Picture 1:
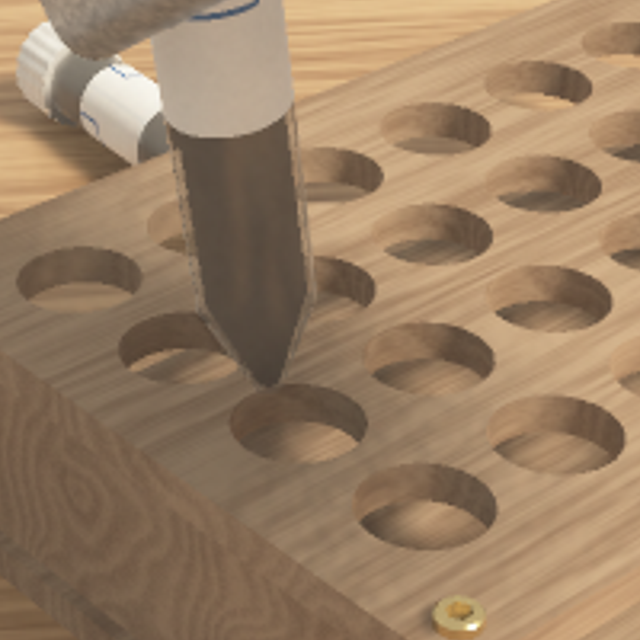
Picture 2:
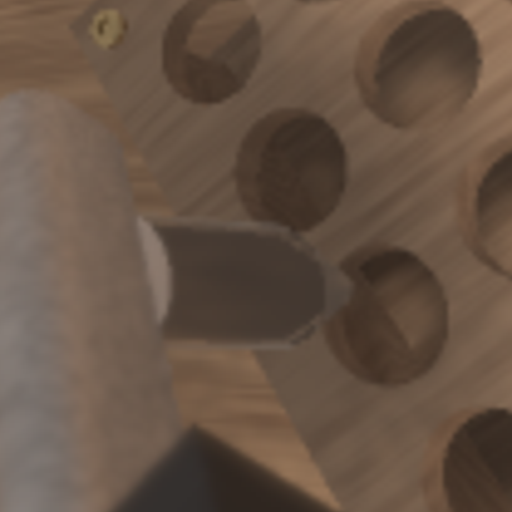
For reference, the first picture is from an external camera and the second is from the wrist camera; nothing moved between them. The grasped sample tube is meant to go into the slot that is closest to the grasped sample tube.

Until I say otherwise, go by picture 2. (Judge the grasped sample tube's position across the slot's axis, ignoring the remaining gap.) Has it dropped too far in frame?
No
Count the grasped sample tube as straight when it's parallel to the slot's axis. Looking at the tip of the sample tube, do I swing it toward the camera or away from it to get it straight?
Away
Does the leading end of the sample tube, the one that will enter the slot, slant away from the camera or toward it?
toward
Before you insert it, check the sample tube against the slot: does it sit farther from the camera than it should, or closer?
Farther
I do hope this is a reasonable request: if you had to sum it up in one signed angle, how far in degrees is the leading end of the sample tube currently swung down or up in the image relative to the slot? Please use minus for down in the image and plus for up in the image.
+5°
